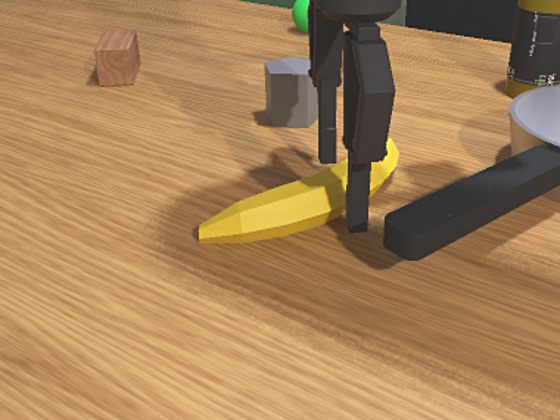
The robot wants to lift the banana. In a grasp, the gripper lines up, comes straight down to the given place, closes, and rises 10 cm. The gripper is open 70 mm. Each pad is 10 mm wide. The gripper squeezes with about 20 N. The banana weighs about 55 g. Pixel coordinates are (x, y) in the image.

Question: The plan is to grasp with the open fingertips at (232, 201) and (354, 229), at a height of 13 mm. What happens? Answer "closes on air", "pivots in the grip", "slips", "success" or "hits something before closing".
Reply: slips
